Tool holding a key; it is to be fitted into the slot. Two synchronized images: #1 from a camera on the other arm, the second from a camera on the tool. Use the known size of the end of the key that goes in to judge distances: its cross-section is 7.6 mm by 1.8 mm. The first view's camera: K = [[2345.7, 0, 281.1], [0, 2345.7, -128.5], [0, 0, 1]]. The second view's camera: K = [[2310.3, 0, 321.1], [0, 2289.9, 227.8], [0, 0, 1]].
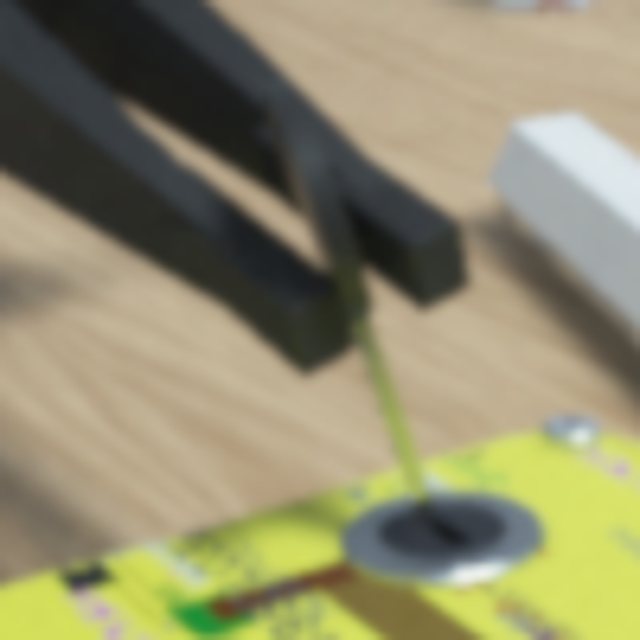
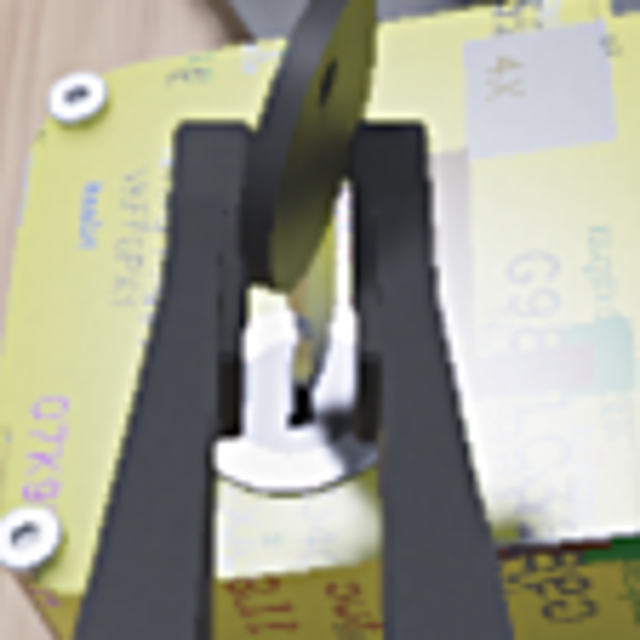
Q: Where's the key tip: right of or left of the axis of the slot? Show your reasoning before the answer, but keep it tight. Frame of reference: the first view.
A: Tip at (424, 507), slot at (442, 530)
Gap along the axis ≈ 2.7 mm
Pushed straight in, it lands at (426, 532)
Its miss has a component of 16.8 px left
Scale that way ≈ 9.62 px/mm
Offset = 16.8 / 9.62 = 1.7 mm
Answer: left
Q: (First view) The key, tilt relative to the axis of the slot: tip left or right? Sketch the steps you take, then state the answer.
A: Tip at (424, 507)
30 mm back along its center line: (334, 248)
If it were straight, that would be at (403, 230)
The difference has a component of 69.9 px left
At about 9.85 px/mm, that's 69.9 / 9.85 = 7.1 mm
Its back end leans asin(7.1 / 30) = 14° that way, so its tip points right
Answer: right
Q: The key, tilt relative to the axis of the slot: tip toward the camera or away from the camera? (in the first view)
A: away
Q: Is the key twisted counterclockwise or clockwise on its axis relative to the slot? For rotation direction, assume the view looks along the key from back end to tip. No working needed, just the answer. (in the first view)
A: clockwise
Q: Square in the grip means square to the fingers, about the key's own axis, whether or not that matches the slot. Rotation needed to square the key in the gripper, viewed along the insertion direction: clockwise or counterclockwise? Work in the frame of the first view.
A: Counterclockwise
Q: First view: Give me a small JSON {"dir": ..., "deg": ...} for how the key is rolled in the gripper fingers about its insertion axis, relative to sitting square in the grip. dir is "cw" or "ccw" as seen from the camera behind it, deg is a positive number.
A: {"dir": "cw", "deg": 20}
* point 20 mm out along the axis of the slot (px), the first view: (429, 347)
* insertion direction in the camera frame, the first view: [0.08, 0.98, 0.15]
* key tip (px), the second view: (311, 378)
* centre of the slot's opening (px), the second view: (301, 393)
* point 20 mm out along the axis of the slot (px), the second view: (244, 260)
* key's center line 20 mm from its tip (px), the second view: (311, 251)
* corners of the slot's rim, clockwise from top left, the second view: (288, 358), (315, 355), (313, 428), (286, 431)
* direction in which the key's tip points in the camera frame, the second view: [0.00, 0.59, 0.81]
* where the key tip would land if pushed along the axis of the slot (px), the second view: (318, 395)
